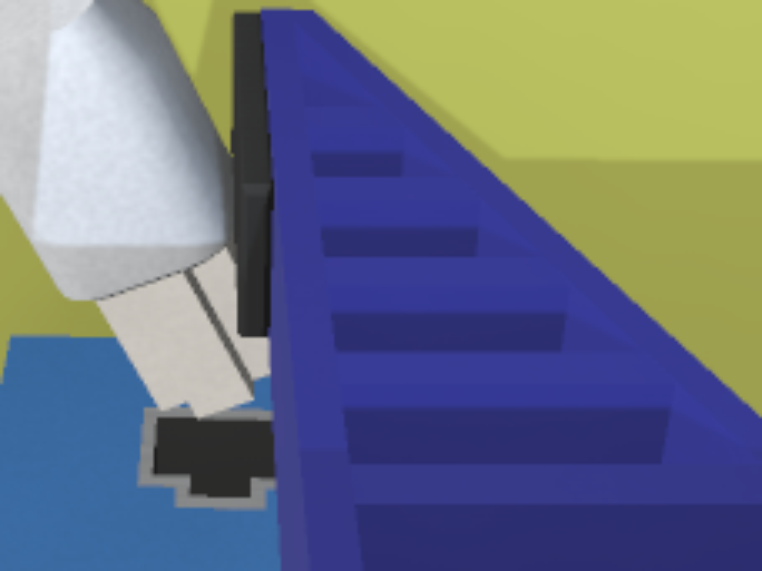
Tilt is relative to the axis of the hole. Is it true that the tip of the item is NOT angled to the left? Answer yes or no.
yes
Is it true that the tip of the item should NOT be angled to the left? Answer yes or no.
no
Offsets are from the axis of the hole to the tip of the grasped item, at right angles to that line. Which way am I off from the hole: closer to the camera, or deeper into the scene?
Closer to the camera.
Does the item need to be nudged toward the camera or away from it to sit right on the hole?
Away from it
